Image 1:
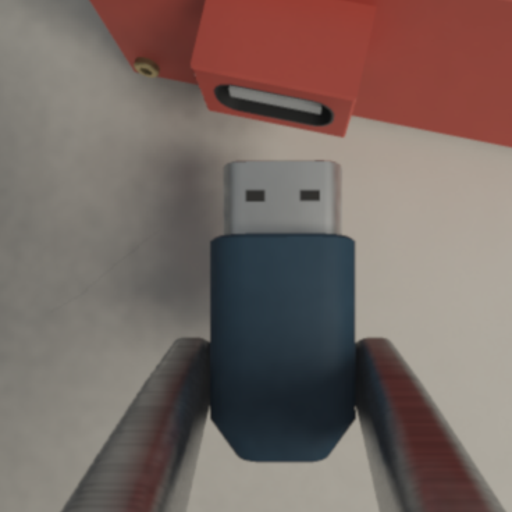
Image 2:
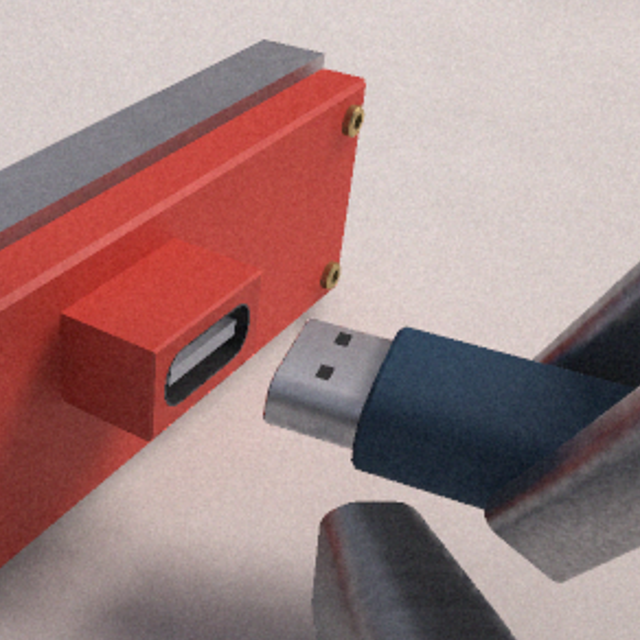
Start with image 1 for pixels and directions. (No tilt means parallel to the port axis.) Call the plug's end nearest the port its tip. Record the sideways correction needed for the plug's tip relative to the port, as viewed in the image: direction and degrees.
Right, 13°
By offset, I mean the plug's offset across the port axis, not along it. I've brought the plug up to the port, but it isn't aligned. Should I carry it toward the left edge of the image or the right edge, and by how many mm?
The left edge, 3.5 mm
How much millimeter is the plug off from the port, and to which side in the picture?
3.5 mm to the right
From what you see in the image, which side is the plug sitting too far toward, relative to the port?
The right
